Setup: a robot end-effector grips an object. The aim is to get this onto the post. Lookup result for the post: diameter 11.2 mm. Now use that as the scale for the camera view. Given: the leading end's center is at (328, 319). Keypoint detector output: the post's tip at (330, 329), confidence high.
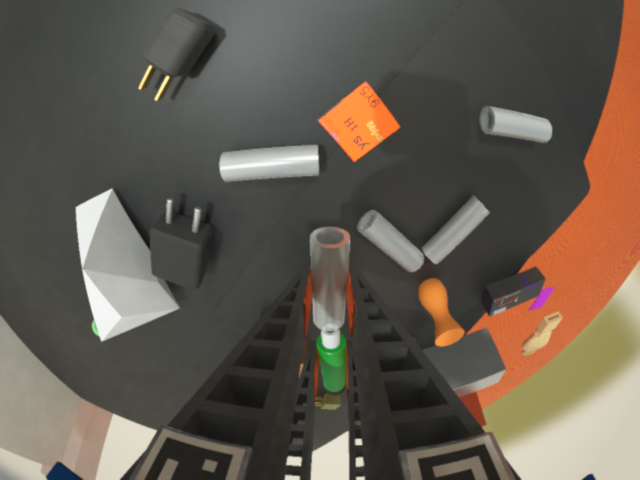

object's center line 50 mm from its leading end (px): (330, 239)
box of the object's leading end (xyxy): [313, 308, 344, 331]
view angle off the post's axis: 33°
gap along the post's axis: 16.7 mm
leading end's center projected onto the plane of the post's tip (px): (330, 335)
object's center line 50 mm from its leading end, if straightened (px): (322, 246)
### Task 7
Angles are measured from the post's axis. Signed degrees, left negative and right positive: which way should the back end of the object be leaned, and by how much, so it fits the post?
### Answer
-4°
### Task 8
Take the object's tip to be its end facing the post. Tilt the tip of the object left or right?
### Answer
Right
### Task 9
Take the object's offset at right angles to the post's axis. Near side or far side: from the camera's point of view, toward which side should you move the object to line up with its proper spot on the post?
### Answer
Far side
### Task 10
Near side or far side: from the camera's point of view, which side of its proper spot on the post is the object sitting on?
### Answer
Near side
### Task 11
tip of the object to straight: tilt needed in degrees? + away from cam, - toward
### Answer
+5°
